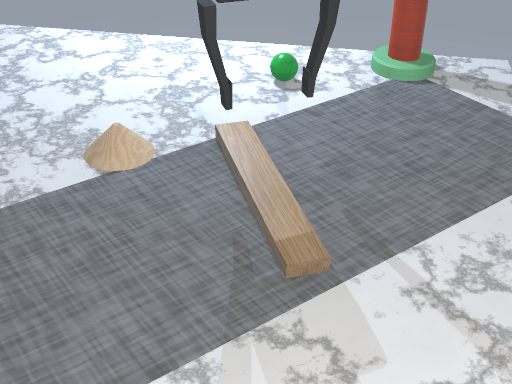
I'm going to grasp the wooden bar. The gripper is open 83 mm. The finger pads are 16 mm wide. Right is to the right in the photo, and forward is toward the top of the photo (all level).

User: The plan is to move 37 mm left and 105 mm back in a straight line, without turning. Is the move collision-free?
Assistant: Yes.
